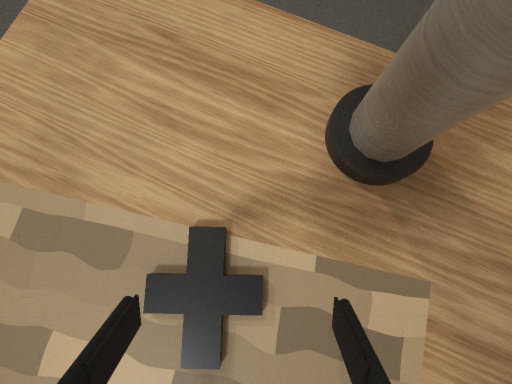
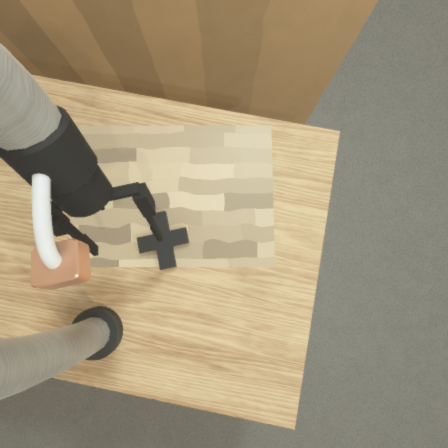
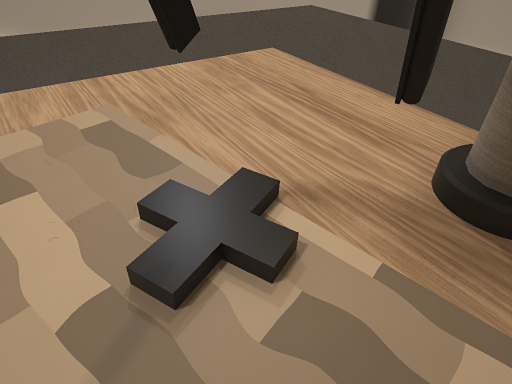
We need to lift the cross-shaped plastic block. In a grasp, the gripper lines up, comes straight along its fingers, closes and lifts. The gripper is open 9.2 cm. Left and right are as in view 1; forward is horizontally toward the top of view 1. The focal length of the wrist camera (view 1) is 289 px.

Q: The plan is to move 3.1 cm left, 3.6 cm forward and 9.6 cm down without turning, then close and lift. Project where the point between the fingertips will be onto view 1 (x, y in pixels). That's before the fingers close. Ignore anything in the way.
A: [207, 241]

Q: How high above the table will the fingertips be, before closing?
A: 1.0 cm

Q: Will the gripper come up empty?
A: No
